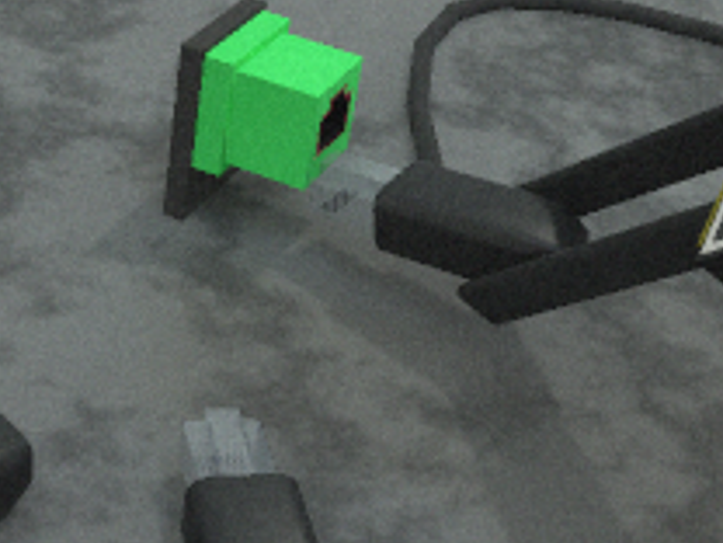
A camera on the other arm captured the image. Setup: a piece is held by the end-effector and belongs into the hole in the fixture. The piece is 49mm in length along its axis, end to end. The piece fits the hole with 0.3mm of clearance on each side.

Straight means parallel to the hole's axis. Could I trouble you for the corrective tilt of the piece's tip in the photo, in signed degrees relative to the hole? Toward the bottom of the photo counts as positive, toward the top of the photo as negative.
-2.1°

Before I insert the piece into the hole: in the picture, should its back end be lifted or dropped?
Dropped

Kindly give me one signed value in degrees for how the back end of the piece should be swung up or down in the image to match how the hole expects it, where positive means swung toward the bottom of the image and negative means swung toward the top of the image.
+2.1°

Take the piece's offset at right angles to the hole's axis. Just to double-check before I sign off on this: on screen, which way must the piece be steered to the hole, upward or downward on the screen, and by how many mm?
Upward, 10.6 mm

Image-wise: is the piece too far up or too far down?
Too far down

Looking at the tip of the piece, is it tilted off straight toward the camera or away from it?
Away
